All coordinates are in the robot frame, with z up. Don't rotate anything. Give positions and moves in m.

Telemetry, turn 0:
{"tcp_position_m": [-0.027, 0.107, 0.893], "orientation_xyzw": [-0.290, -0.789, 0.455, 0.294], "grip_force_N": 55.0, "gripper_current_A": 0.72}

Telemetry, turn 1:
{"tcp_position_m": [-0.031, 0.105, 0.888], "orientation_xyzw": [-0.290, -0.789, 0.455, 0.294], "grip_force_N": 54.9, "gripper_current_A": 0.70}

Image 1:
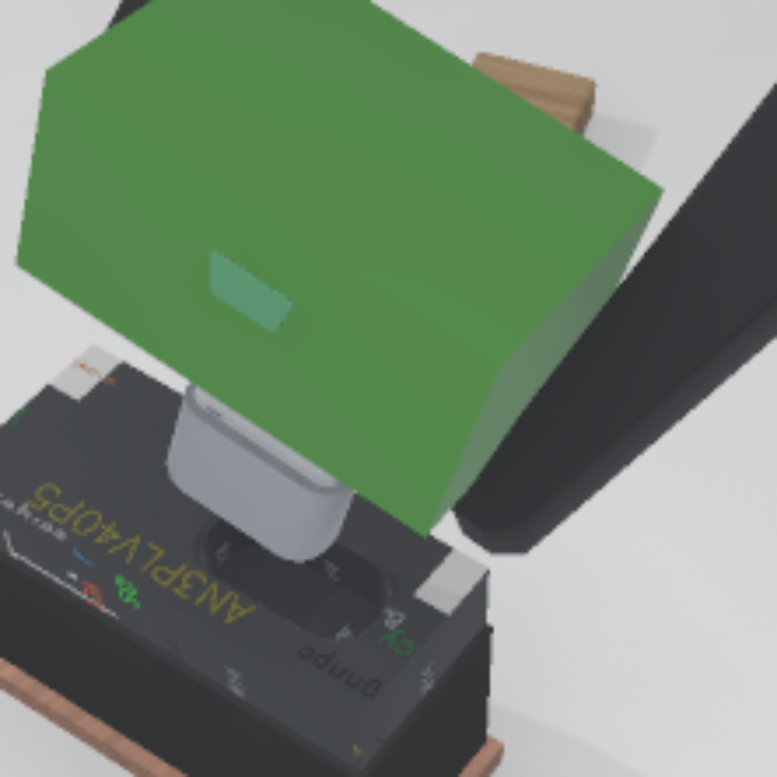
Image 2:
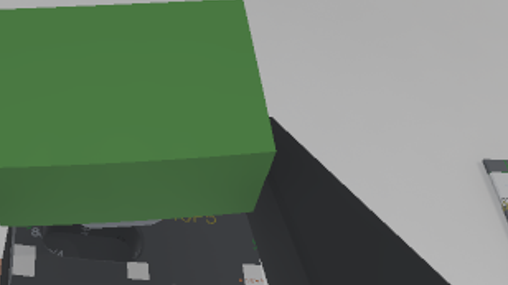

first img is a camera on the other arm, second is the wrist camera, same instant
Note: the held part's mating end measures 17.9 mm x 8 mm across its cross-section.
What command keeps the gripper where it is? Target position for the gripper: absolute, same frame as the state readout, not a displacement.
[-0.031, 0.105, 0.888]
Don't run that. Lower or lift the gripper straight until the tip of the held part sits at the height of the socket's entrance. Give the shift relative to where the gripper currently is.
[0.000, 0.000, -0.009]
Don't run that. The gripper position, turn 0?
[-0.027, 0.107, 0.893]
